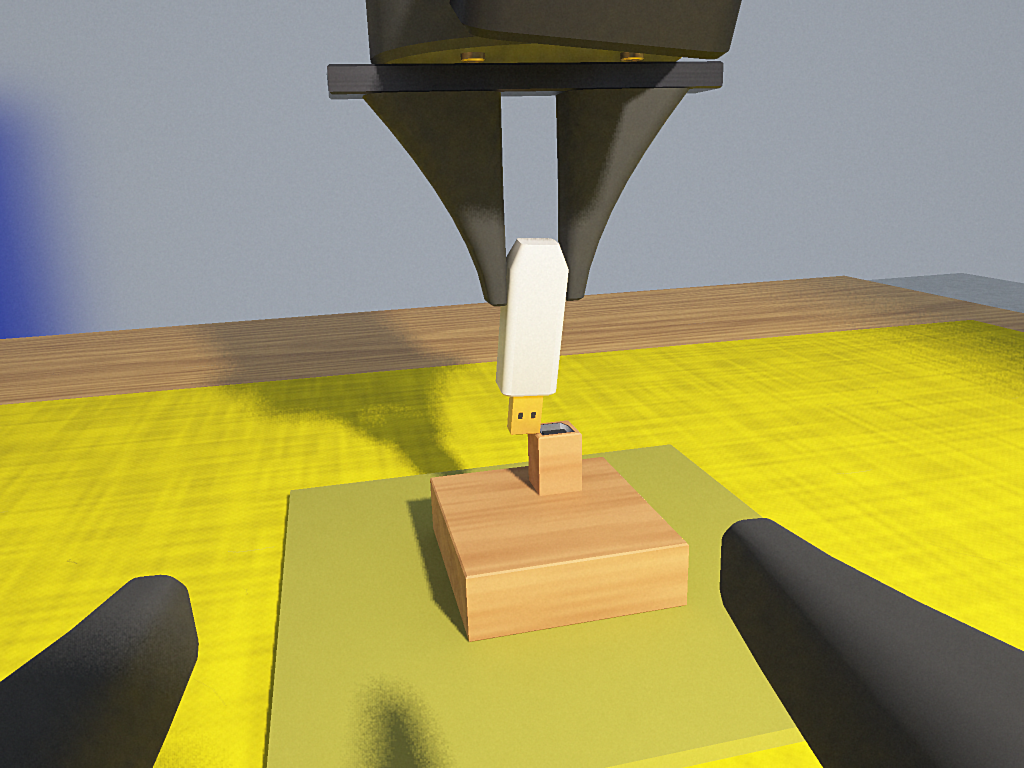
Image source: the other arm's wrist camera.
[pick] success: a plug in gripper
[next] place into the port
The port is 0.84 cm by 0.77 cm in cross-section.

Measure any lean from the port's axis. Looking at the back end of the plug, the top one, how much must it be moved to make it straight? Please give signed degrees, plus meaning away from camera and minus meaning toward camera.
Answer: +7°

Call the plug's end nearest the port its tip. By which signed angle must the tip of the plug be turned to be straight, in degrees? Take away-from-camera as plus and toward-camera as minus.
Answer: -7°

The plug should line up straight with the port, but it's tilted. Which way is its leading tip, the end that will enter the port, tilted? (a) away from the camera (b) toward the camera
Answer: a

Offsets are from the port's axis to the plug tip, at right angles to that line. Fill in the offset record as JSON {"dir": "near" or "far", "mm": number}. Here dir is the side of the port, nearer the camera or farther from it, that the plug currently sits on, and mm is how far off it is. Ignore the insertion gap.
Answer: {"dir": "near", "mm": 1.8}

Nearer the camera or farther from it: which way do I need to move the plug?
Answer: Farther from it.

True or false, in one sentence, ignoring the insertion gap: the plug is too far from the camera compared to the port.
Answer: False, it is not too far from the camera.

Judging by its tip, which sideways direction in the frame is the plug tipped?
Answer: Left

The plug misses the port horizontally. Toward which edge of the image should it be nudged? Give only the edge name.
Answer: right

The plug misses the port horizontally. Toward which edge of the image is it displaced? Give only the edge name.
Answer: left

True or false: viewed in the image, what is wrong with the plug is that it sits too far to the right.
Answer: False
